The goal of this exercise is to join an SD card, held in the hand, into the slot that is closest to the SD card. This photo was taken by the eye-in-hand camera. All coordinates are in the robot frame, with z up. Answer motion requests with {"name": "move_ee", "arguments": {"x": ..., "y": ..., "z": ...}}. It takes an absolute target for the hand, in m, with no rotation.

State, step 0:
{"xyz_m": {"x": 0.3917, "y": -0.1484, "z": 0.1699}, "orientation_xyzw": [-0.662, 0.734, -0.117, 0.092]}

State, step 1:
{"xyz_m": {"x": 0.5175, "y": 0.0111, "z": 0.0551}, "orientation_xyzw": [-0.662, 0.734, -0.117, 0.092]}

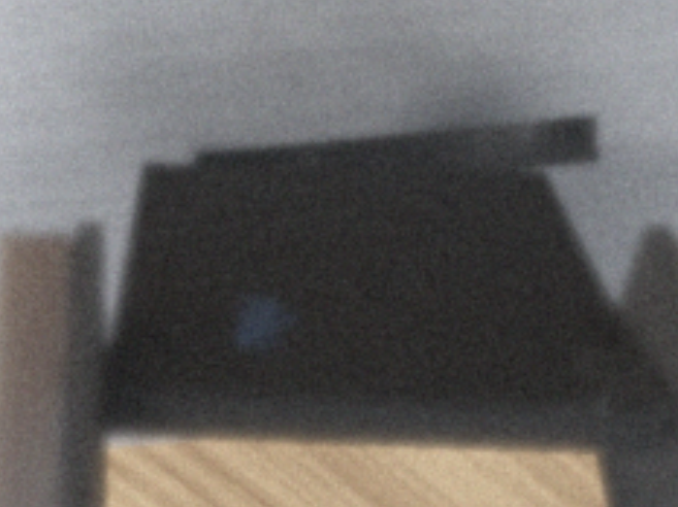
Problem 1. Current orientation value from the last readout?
[-0.662, 0.734, -0.117, 0.092]

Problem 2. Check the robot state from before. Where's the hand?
{"x": 0.5175, "y": 0.0111, "z": 0.0551}

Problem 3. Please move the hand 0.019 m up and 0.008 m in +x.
{"name": "move_ee", "arguments": {"x": 0.5255, "y": 0.0111, "z": 0.0741}}
